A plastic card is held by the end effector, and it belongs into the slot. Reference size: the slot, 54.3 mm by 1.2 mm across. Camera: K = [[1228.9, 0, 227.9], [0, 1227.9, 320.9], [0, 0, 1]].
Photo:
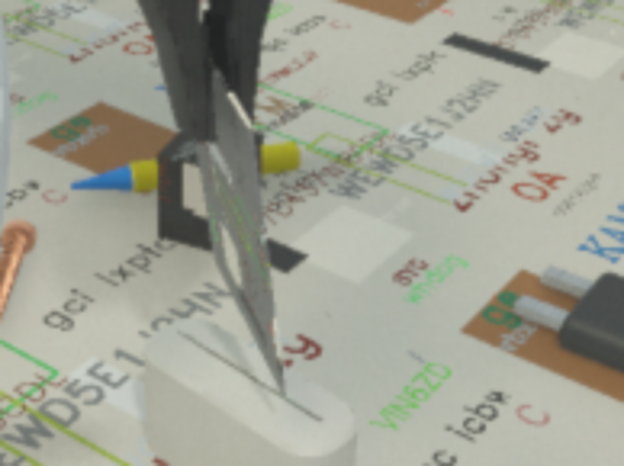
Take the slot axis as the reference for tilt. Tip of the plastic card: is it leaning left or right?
Right.
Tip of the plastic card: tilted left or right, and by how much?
Right by 7°
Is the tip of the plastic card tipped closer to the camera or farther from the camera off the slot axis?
farther
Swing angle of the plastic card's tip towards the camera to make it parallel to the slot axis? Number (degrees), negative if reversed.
+9
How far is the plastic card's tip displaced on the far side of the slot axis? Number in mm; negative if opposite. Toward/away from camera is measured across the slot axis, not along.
-0.1
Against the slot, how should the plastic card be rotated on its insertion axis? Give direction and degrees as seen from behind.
Anticlockwise 28°
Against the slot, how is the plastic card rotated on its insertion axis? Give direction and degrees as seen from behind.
Clockwise 28°
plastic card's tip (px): x=248, y=325
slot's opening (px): x=246, y=373
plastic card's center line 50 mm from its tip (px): x=227, y=183
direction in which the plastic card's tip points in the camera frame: [0.11, 0.69, 0.72]
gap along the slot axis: 17.1 mm
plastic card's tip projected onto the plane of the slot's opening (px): x=246, y=373
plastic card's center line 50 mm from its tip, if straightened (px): x=254, y=164
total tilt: 11°
